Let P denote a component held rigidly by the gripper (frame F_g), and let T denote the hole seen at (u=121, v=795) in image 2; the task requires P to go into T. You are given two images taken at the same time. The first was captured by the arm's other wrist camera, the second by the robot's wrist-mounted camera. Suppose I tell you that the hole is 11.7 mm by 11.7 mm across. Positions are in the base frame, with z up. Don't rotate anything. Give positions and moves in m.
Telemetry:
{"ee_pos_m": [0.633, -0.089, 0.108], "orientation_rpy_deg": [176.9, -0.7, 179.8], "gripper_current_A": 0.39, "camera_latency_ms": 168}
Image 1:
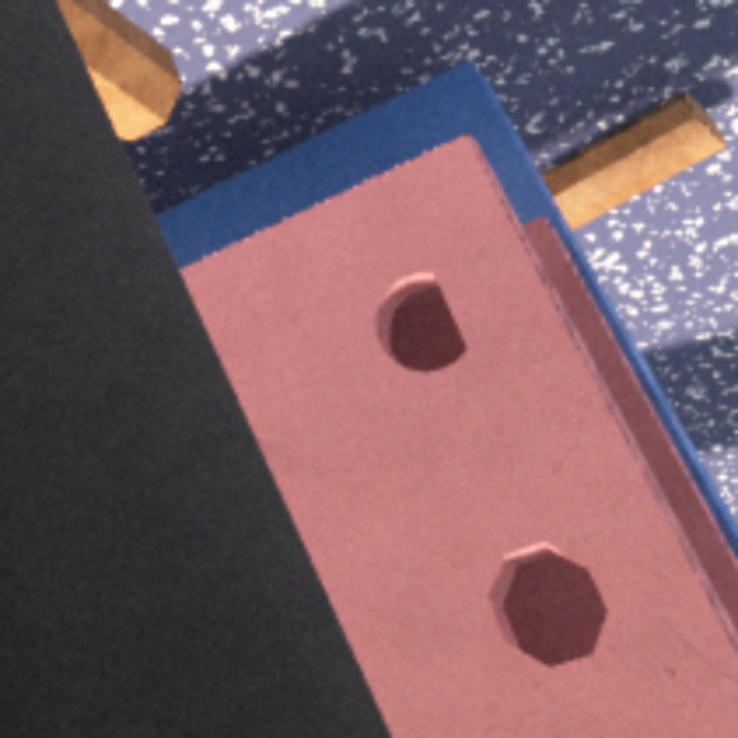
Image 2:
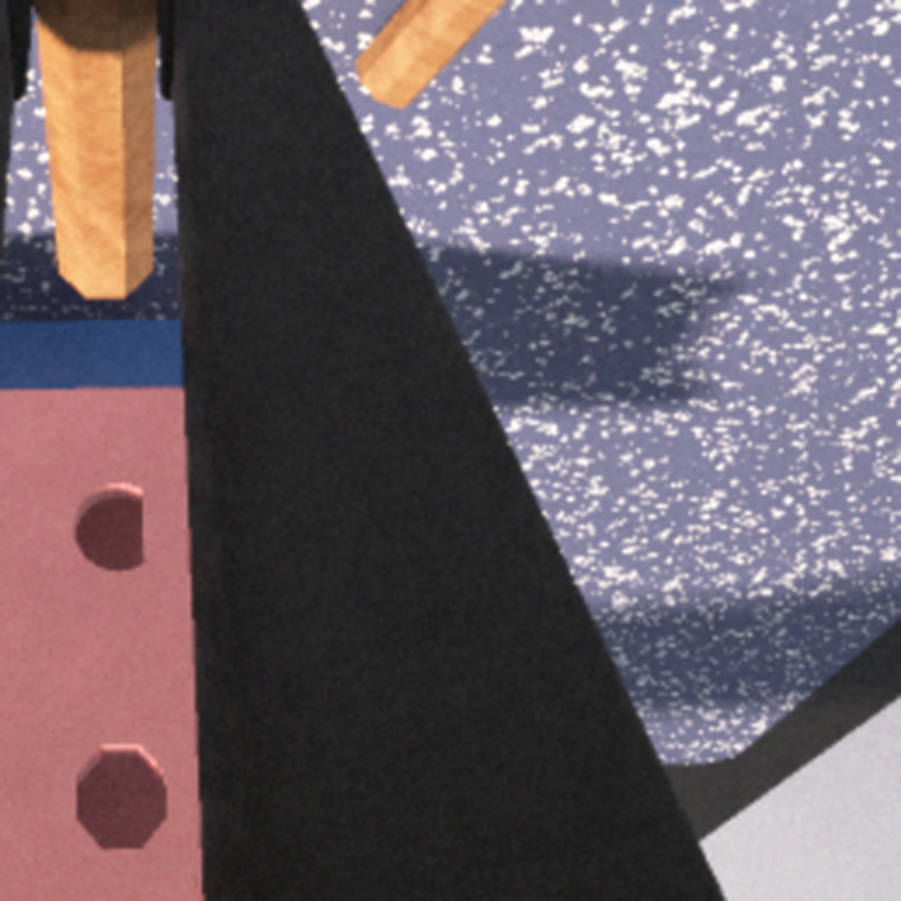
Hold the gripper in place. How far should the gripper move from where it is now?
[0.000, 0.000, 0.000]
